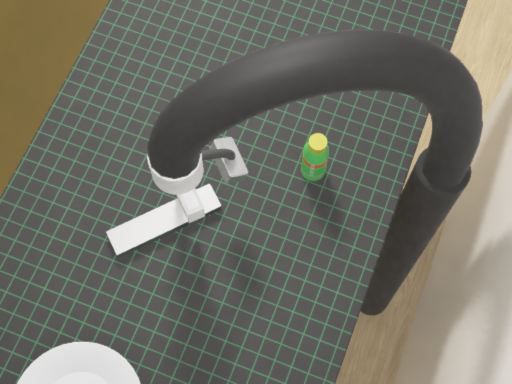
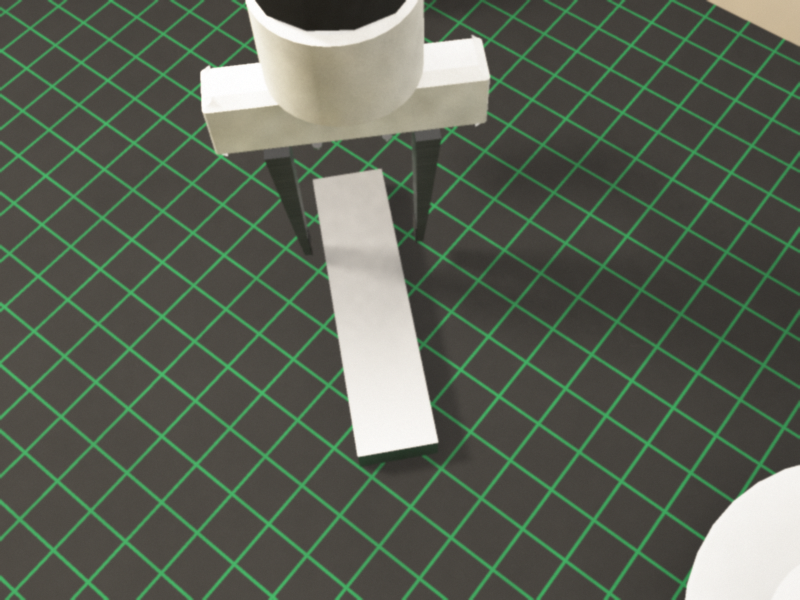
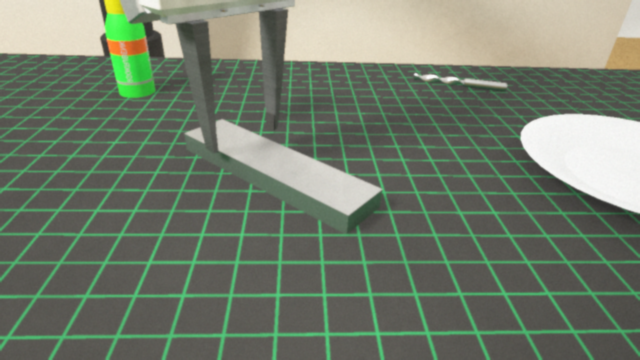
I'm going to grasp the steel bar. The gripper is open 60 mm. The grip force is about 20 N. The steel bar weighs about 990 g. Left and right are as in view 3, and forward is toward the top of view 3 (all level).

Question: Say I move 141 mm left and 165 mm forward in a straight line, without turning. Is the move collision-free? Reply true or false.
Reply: false
